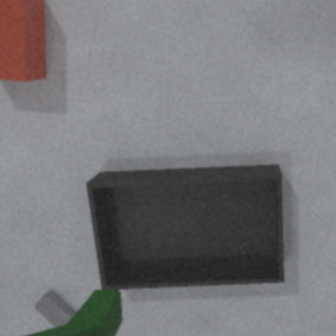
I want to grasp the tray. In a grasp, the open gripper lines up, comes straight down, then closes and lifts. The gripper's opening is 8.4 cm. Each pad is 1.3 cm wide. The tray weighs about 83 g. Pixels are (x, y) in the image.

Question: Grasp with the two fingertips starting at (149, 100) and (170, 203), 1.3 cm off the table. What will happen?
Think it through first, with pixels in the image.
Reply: Way in: clear.
The fingers overlap it by 1.8 cm from their tips.
Width at the pads: 0.5 cm
Once gripped, the pads press on it head-on.
Weight: about 83 g
Center of mass: (192, 224), 4.7 cm horizontally from the middle of where it's gripped
The pads can hold that.
Answer: It's held firmly, and lifts cleanly.
